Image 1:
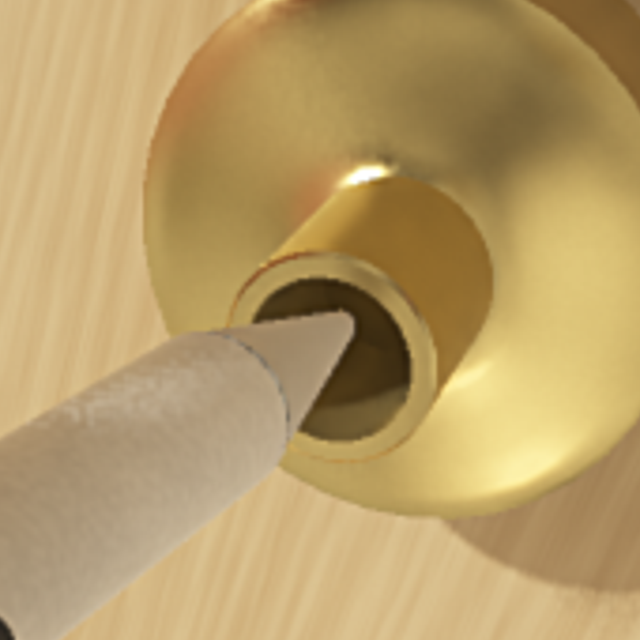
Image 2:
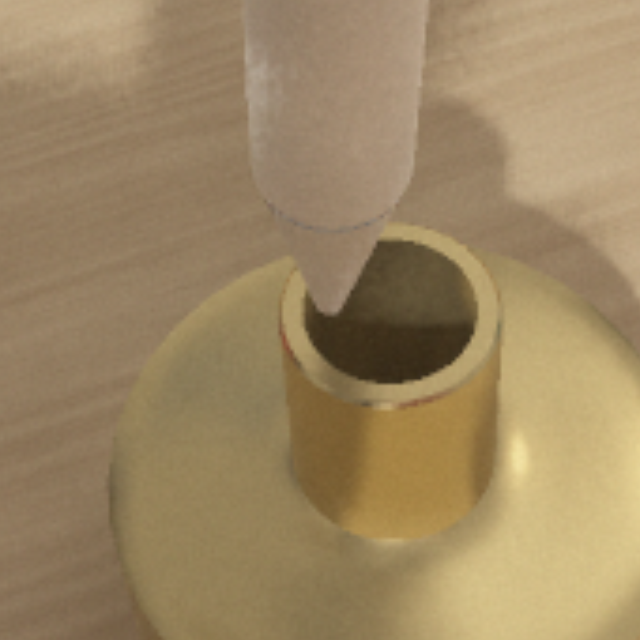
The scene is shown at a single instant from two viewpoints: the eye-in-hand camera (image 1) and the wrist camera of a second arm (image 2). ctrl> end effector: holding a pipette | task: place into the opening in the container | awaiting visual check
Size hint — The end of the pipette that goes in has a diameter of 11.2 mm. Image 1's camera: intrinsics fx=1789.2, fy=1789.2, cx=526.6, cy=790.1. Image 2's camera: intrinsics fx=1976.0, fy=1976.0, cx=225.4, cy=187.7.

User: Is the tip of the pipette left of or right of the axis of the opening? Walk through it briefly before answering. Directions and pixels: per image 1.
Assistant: Tip at [342, 325], opening at [329, 361]
Gap along the axis ≈ 3.2 mm
Pushed straight in, it lands at [352, 311]
Its miss has a component of 27.1 px right
Scale that way ≈ 11.42 px/mm
Offset = 27.1 / 11.42 = 2.4 mm
Answer: right
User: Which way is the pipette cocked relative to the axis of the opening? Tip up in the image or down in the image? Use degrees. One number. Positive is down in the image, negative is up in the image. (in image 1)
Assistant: 3
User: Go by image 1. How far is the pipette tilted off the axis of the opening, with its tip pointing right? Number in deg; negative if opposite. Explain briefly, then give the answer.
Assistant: Tip at [342, 325]
30 mm back along its center line: [165, 445]
If it were straight, that would be at [219, 474]
The difference has a component of 53.2 px left
At about 13.88 px/mm, that's 53.2 / 13.88 = 3.8 mm
Its tail end leans asin(3.8 / 30) = 7° that way, so its tip points right
Answer: 7
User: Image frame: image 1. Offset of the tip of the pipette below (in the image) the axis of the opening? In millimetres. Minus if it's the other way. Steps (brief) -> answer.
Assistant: Tip at [342, 325], opening at [329, 361]
Gap along the axis ≈ 3.2 mm
Pushed straight in, it lands at [352, 311]
Its miss has a component of 52.0 px up in the image
Scale that way ≈ 11.48 px/mm
Offset = 52.0 / 11.48 = 4.5 mm
Answer: -4.5
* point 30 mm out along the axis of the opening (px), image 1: [209, 511]
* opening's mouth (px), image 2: [389, 309]
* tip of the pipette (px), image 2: [329, 302]
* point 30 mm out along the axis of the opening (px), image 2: [383, 73]
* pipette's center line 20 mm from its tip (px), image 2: [331, 178]
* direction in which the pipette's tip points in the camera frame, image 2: [0.04, 0.50, 0.86]
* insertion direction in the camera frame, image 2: [0.08, 0.61, 0.79]
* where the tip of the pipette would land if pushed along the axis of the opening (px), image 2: [330, 324]
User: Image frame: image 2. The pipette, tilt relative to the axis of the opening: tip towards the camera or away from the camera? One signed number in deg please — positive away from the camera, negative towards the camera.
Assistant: 8
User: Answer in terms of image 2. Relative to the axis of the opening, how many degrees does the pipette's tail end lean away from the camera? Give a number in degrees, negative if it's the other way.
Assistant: -8
